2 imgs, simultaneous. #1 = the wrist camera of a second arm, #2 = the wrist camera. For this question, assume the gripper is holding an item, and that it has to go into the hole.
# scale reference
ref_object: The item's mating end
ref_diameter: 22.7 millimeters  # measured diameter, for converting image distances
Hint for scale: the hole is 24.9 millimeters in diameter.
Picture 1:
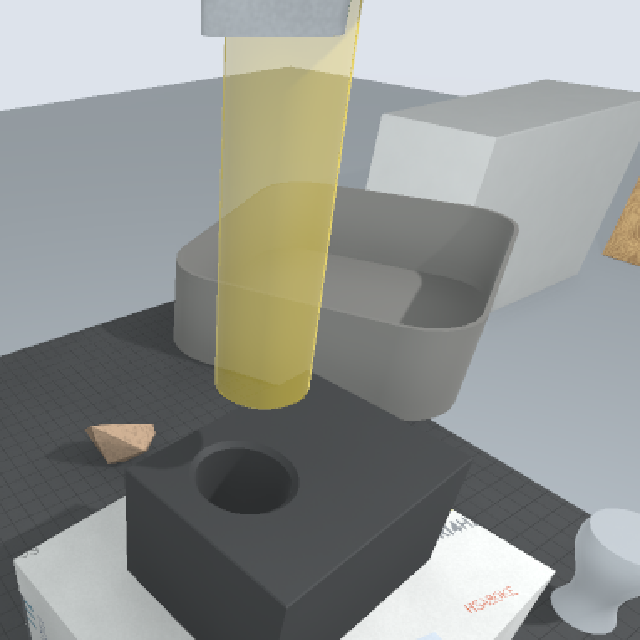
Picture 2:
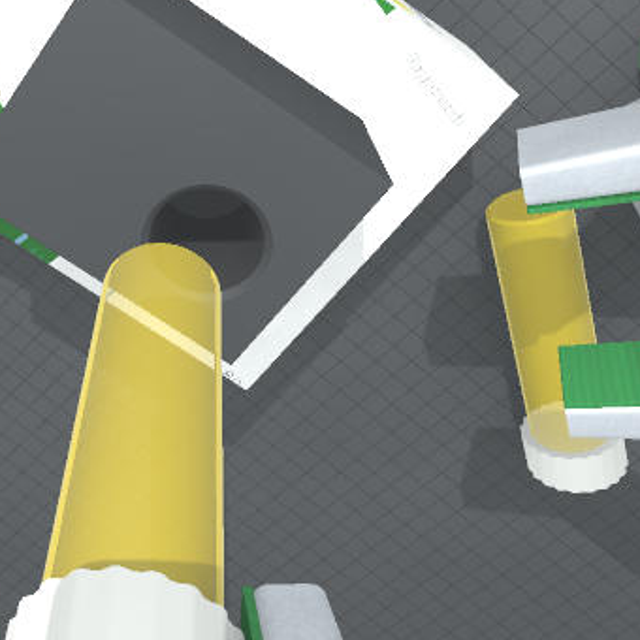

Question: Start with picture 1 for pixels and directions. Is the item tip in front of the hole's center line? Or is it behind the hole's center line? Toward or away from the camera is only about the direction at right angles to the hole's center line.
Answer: Behind
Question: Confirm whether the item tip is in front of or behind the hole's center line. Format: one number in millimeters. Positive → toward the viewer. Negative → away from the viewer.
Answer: -8.5
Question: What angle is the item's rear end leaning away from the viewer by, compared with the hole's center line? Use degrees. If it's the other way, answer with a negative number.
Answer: 1
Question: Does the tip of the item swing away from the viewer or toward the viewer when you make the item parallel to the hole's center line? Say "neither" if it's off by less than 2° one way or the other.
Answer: neither
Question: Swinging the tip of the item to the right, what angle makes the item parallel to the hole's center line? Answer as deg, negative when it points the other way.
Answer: -3
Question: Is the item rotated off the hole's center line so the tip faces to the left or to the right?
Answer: Right
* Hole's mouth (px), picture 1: (243, 475)
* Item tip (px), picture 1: (261, 385)
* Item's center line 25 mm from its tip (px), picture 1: (268, 291)
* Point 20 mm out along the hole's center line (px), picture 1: (251, 414)
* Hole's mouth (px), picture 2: (206, 244)
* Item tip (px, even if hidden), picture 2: (161, 292)
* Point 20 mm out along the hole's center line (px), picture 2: (206, 290)
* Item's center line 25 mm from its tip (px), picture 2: (153, 370)
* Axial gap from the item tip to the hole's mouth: 22.8 mm
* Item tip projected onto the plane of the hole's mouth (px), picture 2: (166, 240)
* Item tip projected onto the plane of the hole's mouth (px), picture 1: (251, 454)
